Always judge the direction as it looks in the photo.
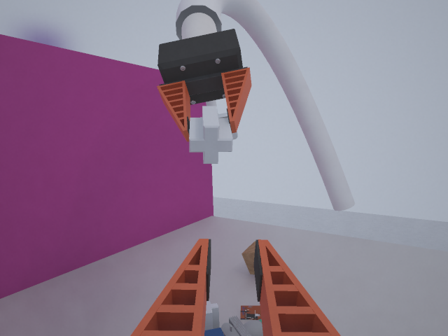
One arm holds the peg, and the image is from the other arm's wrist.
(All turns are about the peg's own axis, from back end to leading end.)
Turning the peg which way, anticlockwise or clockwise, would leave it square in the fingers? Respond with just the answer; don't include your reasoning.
anticlockwise
